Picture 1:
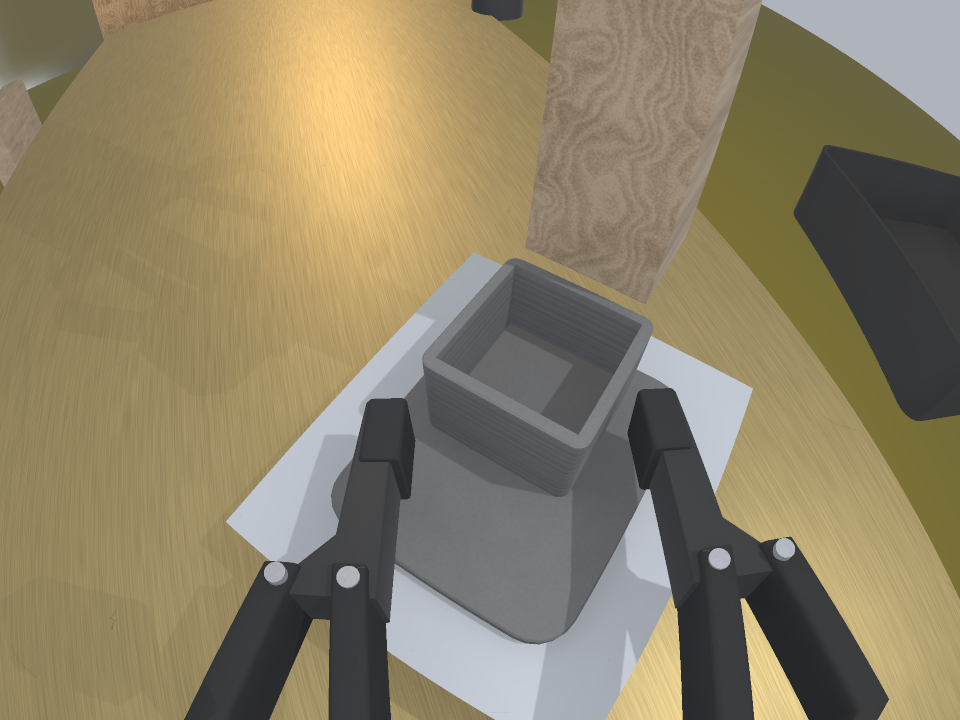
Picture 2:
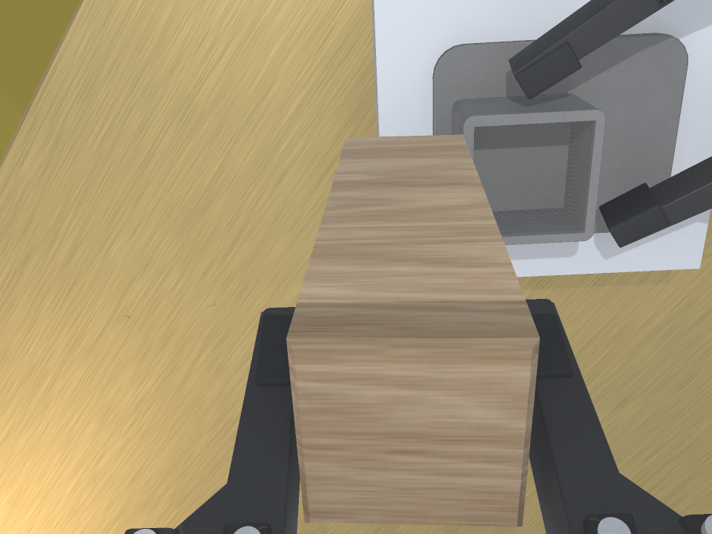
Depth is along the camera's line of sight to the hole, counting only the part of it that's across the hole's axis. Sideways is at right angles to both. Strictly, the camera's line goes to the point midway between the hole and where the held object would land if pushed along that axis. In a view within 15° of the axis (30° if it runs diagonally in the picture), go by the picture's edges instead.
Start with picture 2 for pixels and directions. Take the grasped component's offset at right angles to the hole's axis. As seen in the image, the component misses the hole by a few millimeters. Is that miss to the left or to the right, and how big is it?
To the left, 37.8 mm

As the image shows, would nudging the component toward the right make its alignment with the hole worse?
No

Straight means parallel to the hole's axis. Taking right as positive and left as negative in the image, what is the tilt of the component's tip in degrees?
3°

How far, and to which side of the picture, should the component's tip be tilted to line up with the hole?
3° to the left
